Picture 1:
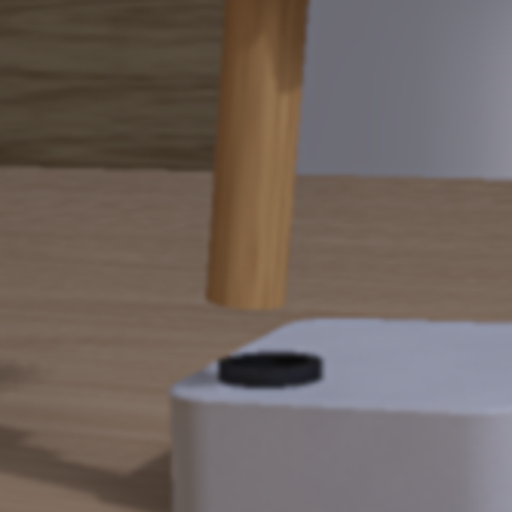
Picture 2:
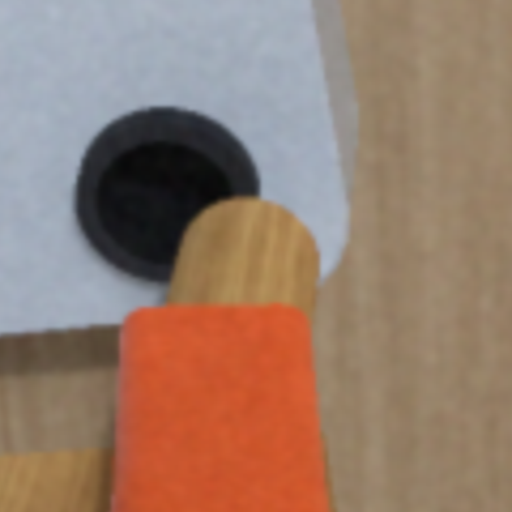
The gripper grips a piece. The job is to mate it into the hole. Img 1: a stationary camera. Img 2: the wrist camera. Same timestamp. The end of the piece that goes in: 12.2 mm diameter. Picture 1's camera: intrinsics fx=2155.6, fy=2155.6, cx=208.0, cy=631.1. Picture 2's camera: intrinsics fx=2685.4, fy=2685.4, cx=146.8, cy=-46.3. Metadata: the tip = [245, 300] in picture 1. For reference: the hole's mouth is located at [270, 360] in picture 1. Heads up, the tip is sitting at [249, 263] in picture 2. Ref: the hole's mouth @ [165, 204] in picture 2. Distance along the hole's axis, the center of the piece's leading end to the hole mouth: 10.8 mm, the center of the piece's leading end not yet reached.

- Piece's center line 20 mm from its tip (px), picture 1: [255, 167]
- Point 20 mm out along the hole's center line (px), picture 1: [267, 232]
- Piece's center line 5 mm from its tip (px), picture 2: [244, 288]
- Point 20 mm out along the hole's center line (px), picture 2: [138, 323]
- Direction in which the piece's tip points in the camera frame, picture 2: [0.12, -0.31, 0.94]
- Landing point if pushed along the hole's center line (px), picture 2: [259, 201]
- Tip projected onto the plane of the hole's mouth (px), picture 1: [247, 371]

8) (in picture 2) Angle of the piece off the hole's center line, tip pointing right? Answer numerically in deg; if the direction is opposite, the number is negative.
+1

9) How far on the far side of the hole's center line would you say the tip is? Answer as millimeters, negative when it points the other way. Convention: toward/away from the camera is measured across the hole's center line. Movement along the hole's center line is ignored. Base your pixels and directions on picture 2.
-2.2

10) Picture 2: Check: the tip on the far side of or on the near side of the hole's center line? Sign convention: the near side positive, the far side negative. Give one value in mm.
+2.2

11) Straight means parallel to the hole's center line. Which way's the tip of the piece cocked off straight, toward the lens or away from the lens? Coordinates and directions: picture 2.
Away

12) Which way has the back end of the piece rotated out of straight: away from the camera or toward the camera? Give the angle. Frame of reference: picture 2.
Toward the camera, 6°

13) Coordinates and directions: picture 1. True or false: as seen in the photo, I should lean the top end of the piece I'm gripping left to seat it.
True

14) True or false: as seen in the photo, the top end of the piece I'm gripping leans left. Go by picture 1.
False

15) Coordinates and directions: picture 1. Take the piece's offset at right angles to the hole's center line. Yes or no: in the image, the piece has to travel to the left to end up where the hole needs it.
No

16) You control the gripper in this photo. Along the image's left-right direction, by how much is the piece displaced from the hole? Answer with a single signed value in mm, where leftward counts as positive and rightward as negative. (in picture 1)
+3.6 mm
